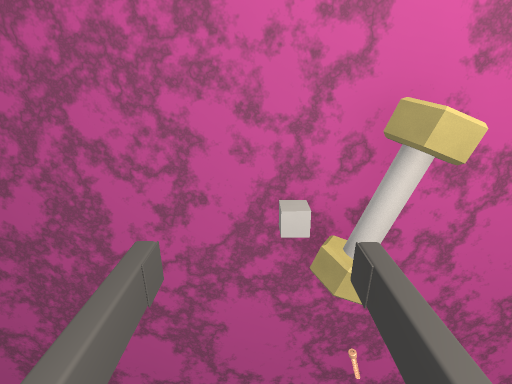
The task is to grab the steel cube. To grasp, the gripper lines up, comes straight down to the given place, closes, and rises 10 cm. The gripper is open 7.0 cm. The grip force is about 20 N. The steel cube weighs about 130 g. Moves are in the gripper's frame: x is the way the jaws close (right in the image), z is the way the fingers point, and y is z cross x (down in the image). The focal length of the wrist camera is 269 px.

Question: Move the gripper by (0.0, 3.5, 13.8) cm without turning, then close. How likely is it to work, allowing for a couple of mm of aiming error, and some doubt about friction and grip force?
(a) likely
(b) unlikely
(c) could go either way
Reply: b

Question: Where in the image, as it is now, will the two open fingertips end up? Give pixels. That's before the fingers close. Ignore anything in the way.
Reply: (217, 203) and (296, 203)
